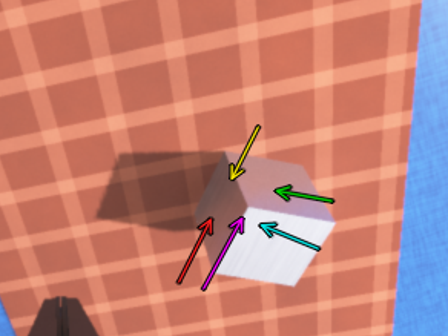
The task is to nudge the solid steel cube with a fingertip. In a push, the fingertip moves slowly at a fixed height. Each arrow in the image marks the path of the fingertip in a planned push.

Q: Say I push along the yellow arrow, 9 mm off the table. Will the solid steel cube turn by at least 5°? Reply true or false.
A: true
